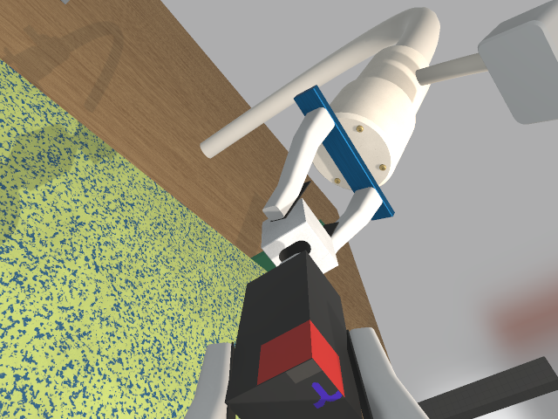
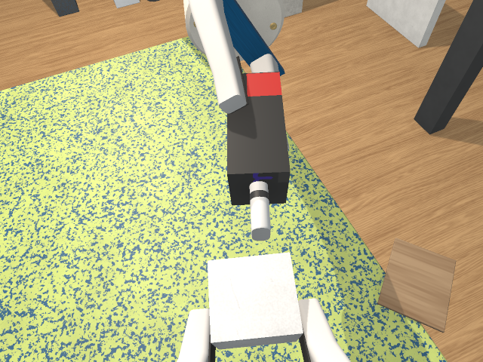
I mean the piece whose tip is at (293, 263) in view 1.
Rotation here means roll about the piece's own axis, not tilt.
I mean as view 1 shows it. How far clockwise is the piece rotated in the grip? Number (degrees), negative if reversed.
-29
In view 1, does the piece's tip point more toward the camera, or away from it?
Away
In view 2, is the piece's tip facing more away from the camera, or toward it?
Toward
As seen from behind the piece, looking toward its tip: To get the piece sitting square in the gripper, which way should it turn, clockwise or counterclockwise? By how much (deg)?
Clockwise, 29 degrees
